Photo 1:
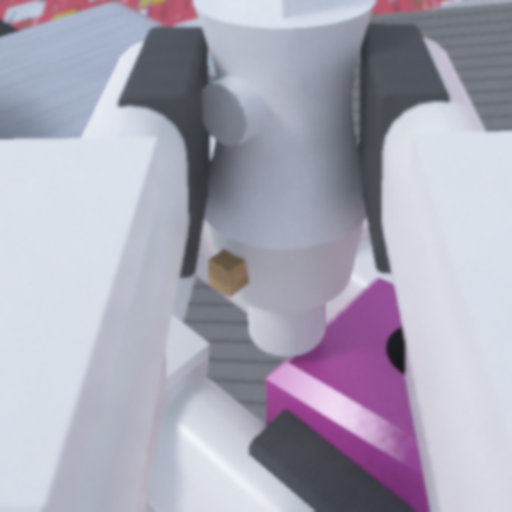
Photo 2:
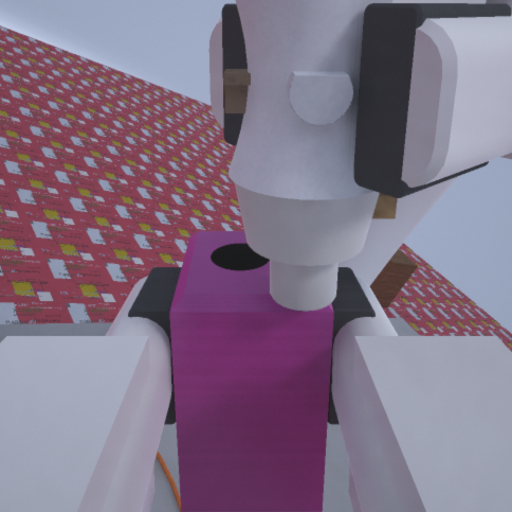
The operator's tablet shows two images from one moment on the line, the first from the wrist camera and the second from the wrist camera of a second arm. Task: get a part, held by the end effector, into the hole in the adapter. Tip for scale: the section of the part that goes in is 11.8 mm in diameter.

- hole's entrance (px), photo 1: (427, 351)
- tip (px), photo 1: (287, 329)
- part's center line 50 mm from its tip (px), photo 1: (285, 19)
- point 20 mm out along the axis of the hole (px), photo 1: (430, 231)
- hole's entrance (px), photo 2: (240, 256)
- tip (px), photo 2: (302, 293)
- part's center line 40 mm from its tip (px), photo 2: (310, 62)
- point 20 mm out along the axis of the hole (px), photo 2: (240, 165)
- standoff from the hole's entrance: 2 mm
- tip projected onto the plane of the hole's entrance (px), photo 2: (302, 302)
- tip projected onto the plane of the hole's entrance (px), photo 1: (287, 340)
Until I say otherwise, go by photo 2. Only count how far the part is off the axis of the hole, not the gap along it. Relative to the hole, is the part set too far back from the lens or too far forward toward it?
Too far forward toward the lens, 18 mm.
